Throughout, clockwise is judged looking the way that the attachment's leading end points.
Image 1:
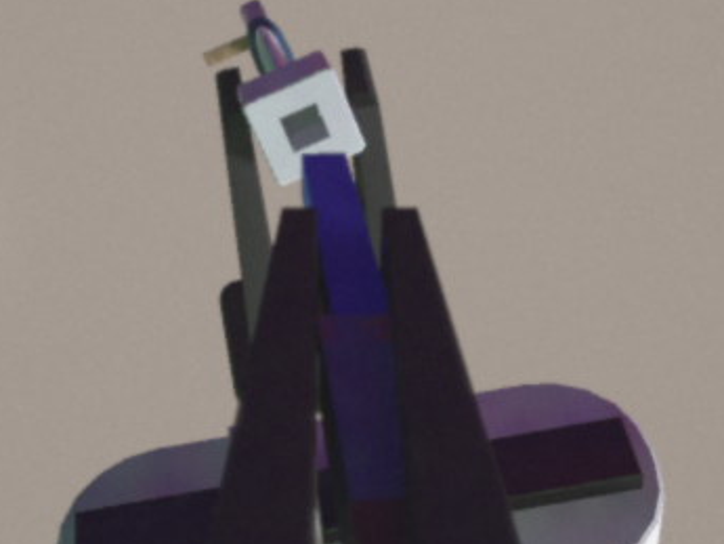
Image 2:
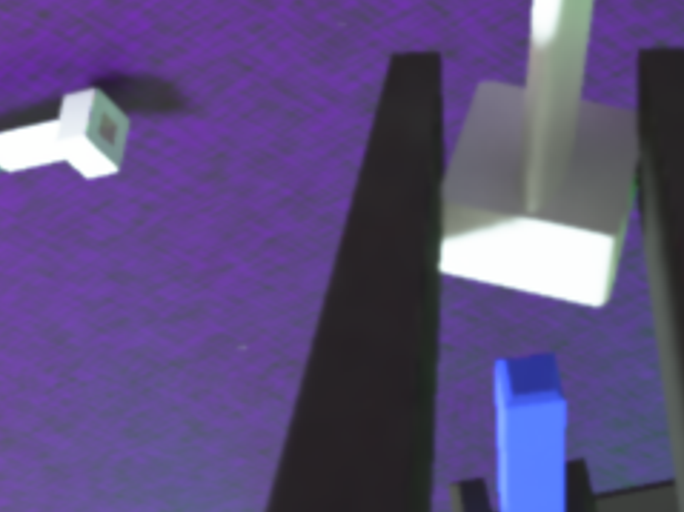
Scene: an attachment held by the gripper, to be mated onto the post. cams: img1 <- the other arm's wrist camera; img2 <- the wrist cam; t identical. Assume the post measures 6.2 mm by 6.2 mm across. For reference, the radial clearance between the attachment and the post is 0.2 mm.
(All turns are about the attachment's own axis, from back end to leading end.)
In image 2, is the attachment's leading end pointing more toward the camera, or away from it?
away

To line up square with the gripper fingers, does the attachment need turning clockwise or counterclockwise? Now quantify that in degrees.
counterclockwise, 13.7°
